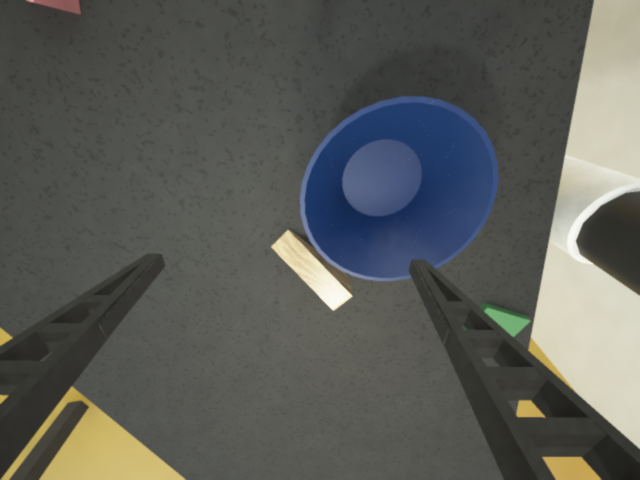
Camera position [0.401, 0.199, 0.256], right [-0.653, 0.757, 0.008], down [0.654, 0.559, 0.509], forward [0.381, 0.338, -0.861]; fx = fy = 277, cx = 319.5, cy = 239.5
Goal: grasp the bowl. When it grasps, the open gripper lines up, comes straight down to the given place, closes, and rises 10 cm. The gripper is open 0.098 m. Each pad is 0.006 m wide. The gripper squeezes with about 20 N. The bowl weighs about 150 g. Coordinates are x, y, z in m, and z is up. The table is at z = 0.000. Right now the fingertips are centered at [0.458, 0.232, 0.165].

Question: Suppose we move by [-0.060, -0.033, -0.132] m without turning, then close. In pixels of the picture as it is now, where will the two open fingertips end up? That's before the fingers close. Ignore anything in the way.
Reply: [249, 68] and [391, 73]

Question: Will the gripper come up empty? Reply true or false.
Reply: true
